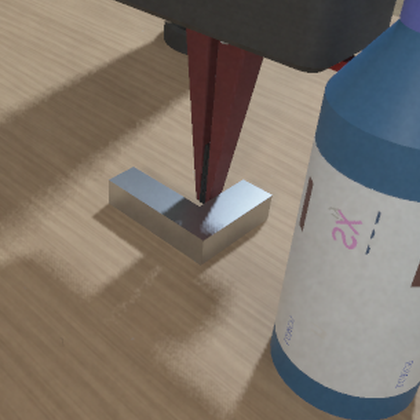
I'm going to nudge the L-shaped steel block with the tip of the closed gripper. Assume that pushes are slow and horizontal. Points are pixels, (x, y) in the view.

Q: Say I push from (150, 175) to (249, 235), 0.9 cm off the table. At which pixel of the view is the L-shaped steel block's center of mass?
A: (189, 212)

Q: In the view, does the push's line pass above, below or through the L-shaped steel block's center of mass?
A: Above it

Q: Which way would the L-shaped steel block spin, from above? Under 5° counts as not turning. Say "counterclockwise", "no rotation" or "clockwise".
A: clockwise
